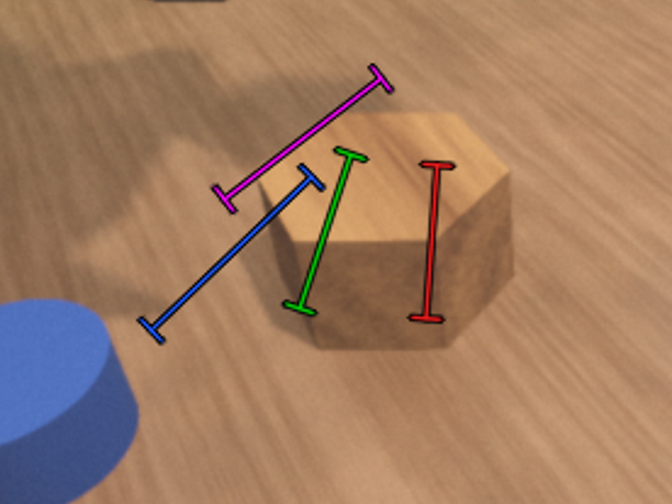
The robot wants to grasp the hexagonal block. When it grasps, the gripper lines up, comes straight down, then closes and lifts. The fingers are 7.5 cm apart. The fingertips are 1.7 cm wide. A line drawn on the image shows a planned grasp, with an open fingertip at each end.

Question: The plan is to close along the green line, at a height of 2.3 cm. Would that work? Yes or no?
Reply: Yes
